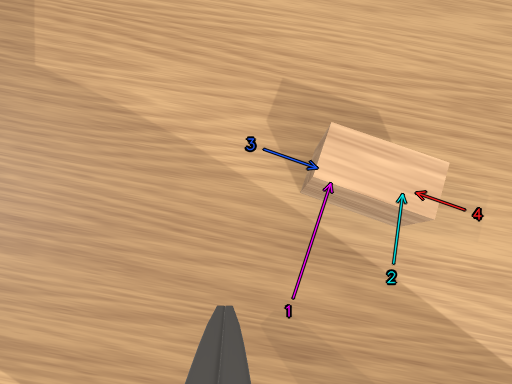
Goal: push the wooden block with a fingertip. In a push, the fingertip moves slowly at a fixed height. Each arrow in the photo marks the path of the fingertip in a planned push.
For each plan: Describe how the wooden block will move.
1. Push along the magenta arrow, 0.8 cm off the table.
It slides, and turns clockwise by about 20° (seen from above).
